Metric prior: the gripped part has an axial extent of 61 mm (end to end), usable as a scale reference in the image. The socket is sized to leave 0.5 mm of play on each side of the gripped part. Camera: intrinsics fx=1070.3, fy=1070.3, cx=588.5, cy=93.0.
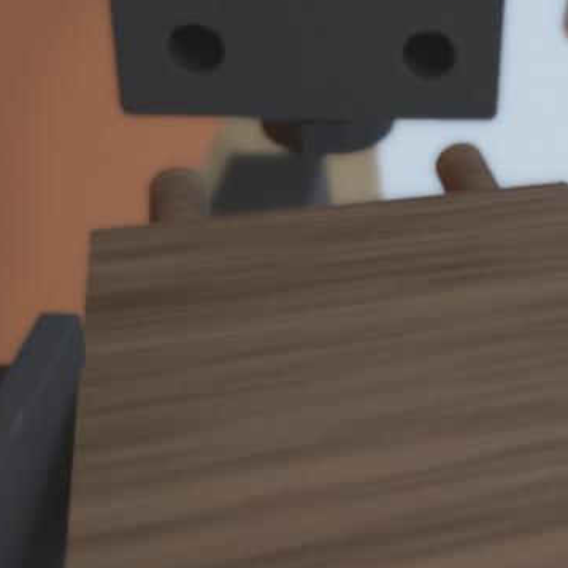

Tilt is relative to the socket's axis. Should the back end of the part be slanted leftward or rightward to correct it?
It should be slanted leftward.
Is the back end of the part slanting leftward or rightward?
It slants rightward.
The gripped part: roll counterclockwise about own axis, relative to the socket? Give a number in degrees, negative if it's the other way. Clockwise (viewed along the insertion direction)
0.0
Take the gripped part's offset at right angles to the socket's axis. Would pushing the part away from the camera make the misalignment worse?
Yes
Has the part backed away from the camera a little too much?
Yes
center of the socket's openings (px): [313, 53]
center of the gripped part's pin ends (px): [324, 173]
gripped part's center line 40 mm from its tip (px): [415, 498]
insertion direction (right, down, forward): [-0.15, -0.44, 0.88]
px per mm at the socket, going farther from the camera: 8.1
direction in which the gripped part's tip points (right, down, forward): [-0.35, -0.44, 0.83]
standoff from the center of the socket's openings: 24.5 mm
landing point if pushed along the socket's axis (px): [338, 63]
